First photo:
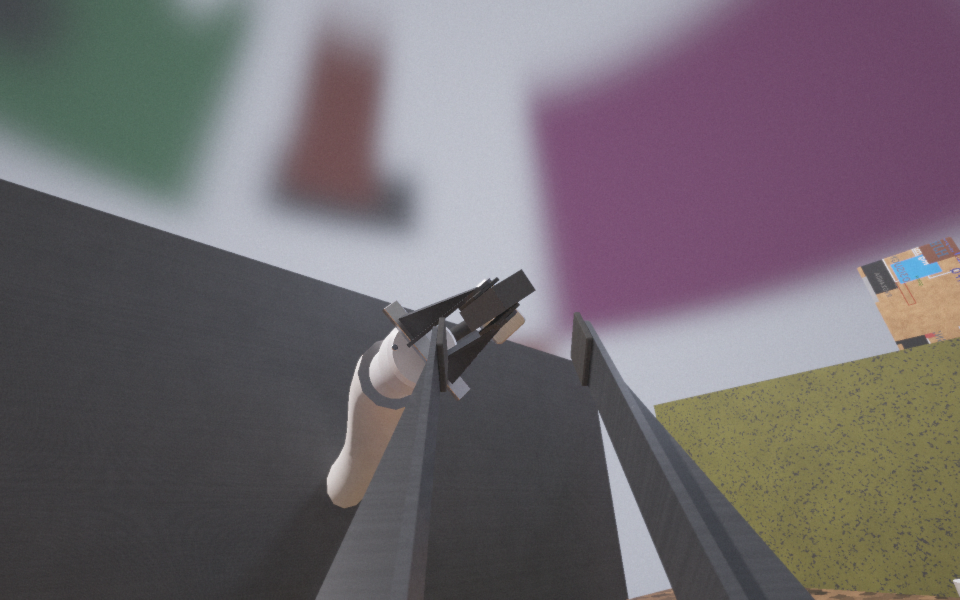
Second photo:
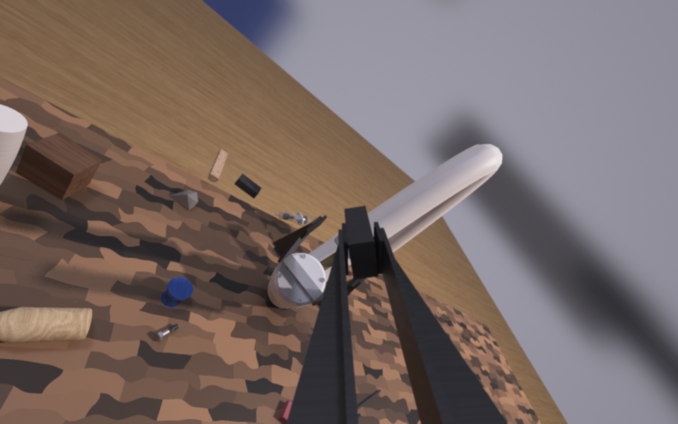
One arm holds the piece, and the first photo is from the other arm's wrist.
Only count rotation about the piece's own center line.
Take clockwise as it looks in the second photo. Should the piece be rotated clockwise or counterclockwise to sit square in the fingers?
clockwise
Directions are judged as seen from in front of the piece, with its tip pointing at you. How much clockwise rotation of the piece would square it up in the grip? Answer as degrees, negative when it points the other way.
-7
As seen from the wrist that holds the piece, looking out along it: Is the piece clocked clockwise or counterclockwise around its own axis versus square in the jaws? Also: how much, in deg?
7 degrees counterclockwise
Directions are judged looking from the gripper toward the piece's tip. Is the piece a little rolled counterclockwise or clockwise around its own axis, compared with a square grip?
counterclockwise
